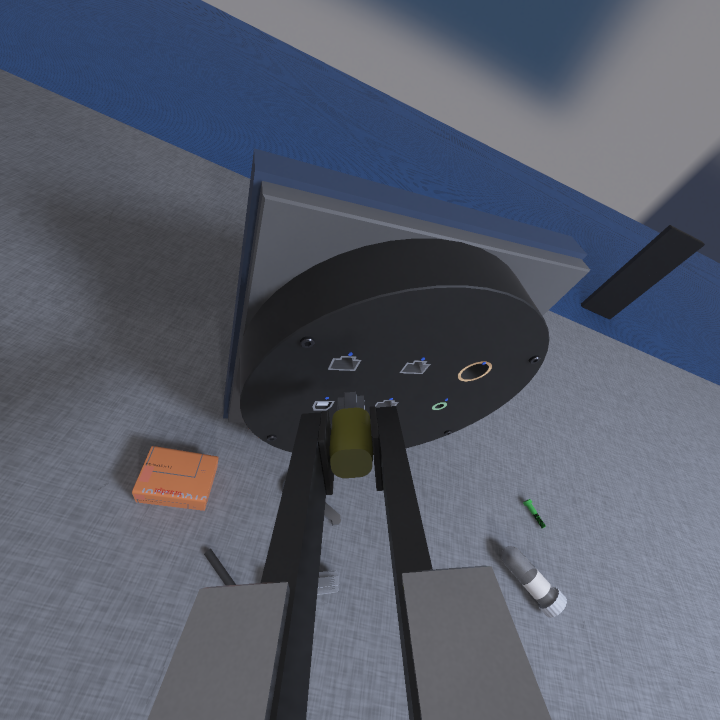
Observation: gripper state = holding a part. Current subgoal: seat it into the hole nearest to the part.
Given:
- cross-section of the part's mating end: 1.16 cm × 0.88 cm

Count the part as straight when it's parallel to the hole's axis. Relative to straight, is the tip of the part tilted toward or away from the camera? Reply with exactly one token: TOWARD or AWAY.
AWAY
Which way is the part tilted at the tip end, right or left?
Right
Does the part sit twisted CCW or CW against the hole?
It sits twisted 22° CCW.
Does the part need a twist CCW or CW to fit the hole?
It needs a 22° twist CW.
